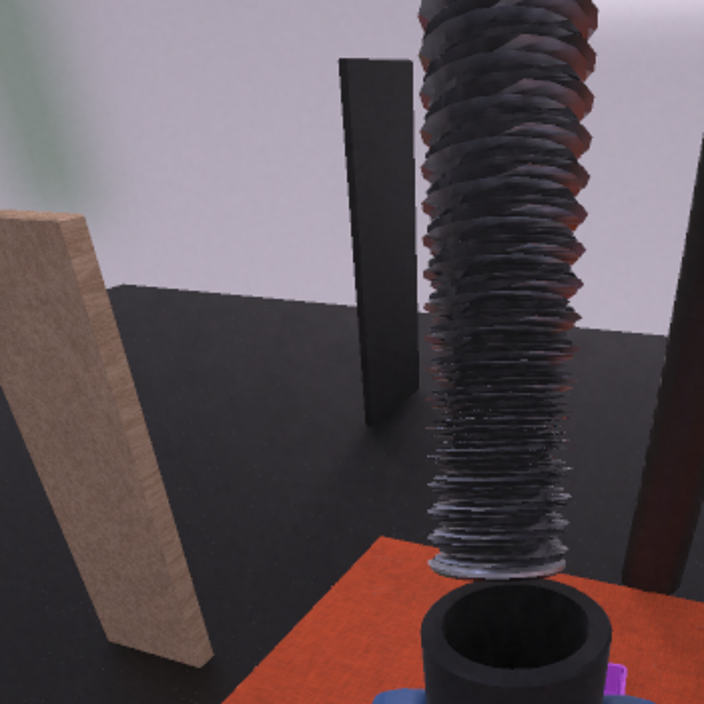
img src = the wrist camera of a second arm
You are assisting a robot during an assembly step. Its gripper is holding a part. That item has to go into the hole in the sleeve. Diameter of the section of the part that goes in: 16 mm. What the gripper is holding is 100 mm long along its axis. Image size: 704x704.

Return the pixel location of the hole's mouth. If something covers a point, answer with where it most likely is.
[514, 623]

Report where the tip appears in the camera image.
[497, 569]

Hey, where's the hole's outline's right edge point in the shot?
[589, 623]

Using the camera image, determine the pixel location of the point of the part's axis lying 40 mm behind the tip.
[505, 138]

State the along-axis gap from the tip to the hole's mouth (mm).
4.7 mm

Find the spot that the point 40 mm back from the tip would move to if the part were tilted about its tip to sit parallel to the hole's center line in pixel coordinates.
[499, 103]

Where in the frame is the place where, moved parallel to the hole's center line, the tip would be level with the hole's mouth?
[496, 604]

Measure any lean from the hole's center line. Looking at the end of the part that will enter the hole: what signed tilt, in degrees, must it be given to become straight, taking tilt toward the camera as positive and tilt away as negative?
-20°

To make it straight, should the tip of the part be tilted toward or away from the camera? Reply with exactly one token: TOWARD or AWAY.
AWAY

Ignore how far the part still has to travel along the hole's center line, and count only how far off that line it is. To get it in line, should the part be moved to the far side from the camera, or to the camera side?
To the camera side, 4.0 mm.
